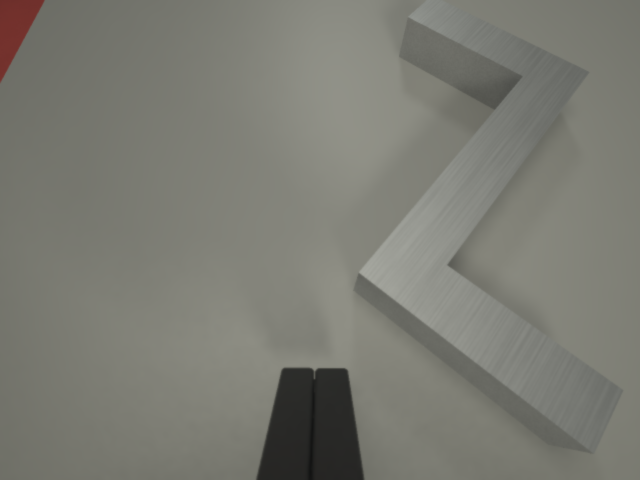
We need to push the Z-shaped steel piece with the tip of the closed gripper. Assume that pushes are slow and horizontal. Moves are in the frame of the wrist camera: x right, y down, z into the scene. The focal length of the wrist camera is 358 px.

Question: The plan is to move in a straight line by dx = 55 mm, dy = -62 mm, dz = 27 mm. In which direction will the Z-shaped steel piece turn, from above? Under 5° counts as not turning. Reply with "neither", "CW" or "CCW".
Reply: neither

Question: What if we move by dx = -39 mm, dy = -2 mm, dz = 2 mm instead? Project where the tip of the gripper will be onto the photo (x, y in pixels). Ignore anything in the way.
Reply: (210, 374)

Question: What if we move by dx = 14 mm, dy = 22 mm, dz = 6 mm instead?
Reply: (351, 434)

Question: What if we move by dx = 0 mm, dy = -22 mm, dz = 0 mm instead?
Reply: (314, 322)

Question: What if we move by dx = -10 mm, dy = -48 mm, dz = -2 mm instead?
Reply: (286, 252)
